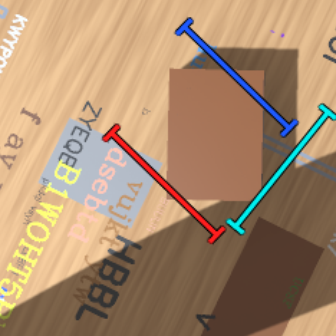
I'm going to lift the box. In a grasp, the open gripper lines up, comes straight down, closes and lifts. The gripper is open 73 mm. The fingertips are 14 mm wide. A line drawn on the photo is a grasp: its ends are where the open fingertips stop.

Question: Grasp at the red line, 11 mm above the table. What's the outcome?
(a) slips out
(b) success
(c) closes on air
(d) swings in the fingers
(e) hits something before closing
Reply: a
